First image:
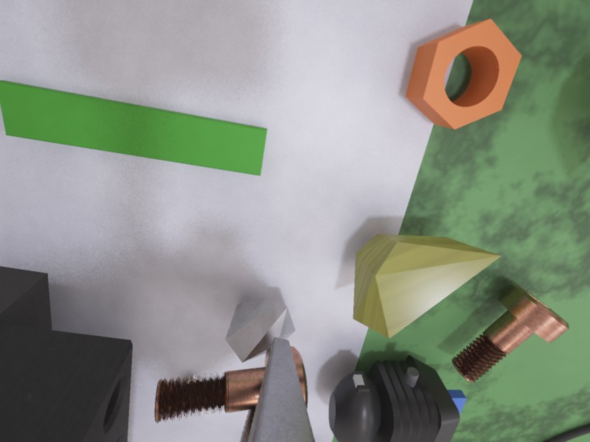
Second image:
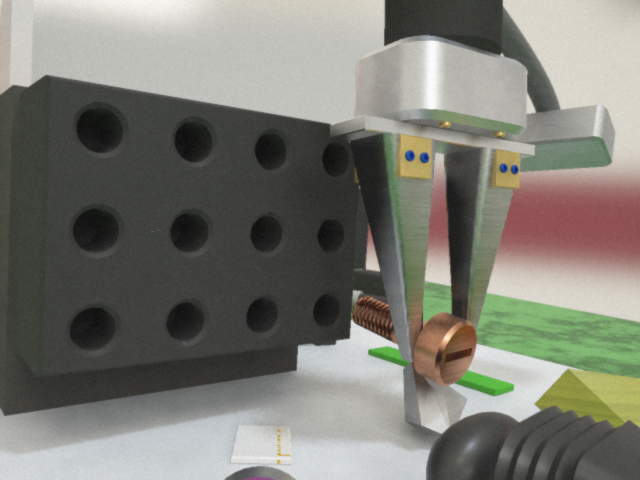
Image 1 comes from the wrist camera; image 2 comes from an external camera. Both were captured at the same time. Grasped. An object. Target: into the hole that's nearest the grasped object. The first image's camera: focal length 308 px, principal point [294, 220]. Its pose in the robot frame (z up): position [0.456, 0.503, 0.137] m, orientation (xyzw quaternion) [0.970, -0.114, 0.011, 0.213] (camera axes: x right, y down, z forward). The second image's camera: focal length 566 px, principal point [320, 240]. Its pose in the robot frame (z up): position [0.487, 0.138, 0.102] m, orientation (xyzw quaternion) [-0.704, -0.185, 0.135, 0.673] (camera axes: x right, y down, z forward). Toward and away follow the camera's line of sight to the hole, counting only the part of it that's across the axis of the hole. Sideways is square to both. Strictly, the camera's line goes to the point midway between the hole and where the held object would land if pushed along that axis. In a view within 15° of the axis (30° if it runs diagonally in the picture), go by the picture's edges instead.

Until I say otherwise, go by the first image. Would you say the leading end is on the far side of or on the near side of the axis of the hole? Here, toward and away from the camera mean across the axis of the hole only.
Near side
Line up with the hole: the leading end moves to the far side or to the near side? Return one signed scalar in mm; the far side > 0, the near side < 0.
8.3
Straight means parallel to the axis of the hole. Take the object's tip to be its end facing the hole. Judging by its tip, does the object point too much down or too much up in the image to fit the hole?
down
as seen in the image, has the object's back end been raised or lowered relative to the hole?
it's been raised.
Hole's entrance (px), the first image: [116, 402]
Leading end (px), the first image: [157, 400]
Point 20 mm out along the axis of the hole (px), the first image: [167, 407]
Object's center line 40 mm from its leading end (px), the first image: [258, 387]
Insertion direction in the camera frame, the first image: [-0.97, -0.19, -0.16]
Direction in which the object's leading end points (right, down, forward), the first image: [-0.96, -0.02, -0.27]
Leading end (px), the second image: [362, 310]
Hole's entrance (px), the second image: [328, 311]
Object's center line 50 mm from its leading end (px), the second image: [443, 348]
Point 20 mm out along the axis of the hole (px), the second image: [353, 318]
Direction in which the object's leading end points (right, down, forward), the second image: [-0.67, -0.25, 0.70]
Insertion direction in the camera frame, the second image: [-0.60, -0.08, 0.79]
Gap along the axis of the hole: 16.7 mm
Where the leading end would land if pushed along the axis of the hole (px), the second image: [341, 304]
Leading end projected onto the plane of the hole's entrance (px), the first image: [112, 396]
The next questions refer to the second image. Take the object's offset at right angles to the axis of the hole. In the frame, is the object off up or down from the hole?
up
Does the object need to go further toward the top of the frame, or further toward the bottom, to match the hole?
Further toward the bottom
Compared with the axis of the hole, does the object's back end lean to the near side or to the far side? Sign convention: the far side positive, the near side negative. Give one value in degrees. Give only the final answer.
9
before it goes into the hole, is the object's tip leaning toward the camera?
yes
